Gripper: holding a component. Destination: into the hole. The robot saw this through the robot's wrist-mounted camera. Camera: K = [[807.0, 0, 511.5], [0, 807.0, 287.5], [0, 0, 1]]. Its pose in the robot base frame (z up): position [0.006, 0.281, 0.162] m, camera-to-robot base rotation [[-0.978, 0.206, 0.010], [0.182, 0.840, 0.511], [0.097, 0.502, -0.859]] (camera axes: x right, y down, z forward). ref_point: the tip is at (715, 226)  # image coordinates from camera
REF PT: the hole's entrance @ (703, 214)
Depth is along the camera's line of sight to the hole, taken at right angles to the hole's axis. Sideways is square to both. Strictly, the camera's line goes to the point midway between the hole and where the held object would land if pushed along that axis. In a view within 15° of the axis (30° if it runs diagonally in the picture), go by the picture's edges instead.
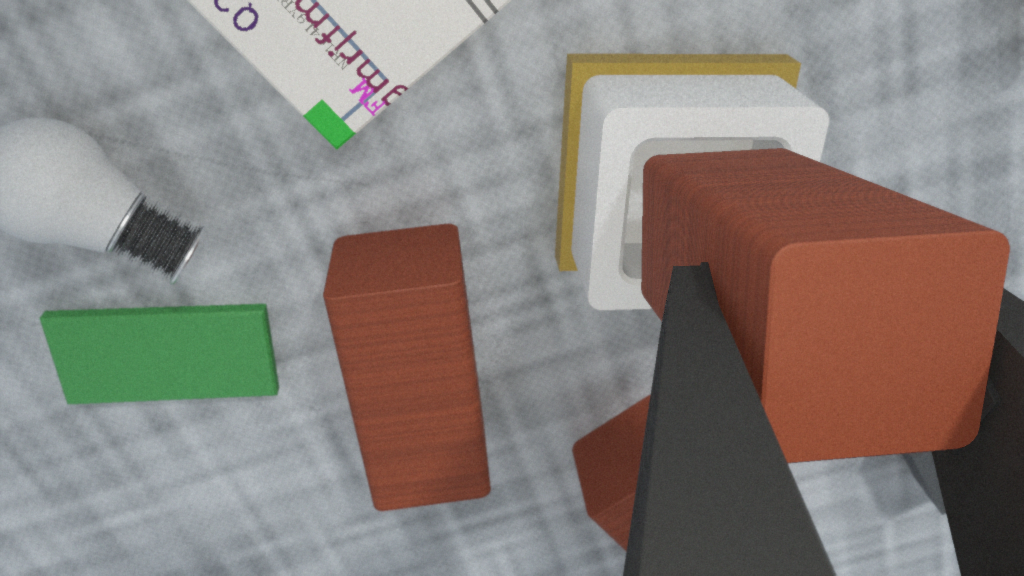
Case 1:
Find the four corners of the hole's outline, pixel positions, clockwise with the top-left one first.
(636, 142), (790, 141), (762, 278), (621, 281)
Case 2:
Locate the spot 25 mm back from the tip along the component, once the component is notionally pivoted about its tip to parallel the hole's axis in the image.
(767, 297)
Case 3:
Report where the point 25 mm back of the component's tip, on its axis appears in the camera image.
(770, 268)
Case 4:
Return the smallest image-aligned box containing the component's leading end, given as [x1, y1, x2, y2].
[640, 146, 794, 302]
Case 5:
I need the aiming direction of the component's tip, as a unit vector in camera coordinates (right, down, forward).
[-0.09, -0.32, 0.94]
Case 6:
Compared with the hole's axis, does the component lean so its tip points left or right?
Left
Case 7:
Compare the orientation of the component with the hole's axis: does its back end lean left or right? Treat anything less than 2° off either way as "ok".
Right
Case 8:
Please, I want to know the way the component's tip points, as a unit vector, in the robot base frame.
[0.03, 0.19, -0.98]
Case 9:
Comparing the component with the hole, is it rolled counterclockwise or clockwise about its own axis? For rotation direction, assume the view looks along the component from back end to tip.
Counterclockwise
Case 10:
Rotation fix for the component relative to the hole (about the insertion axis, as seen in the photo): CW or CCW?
CW
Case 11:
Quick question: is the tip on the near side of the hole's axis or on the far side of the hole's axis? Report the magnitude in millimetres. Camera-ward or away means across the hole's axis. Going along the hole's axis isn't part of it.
Near side, 0.8 mm
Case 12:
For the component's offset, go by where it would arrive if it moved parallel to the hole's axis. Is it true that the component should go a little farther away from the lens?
Yes
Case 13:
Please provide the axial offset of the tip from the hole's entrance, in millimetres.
7.3 mm
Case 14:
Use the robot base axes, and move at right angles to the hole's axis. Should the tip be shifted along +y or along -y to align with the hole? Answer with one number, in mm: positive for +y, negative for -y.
0.9
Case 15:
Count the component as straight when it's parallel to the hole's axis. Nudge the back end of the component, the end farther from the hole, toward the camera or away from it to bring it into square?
Away from it
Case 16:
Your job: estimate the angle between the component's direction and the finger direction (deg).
30°
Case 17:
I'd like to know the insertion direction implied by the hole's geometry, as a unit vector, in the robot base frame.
[0.00, 0.00, -1.00]
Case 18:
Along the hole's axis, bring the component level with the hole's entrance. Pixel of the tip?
(703, 209)
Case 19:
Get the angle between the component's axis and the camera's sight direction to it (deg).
24°
